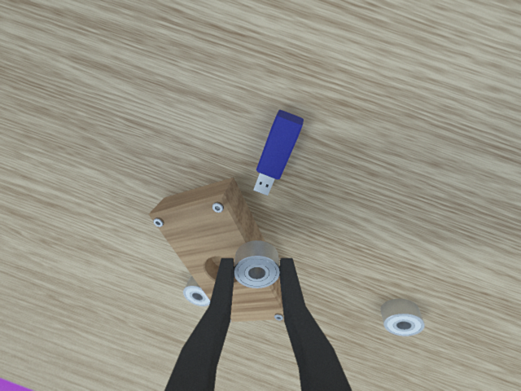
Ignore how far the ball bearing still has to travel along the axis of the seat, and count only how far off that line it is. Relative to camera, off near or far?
Near
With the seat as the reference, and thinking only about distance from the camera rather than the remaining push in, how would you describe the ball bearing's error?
Closer to the camera than the target
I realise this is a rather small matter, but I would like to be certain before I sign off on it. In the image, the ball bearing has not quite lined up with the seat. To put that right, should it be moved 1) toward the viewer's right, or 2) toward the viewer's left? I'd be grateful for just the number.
2
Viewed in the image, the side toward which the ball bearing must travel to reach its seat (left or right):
Left
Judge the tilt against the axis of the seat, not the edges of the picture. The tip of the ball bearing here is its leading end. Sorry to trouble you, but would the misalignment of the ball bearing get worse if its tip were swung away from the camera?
Yes
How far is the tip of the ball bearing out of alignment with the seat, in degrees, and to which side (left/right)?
11 degrees, left
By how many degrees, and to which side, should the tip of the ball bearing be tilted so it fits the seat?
11° to the right
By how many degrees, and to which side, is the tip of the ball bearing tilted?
11° to the left
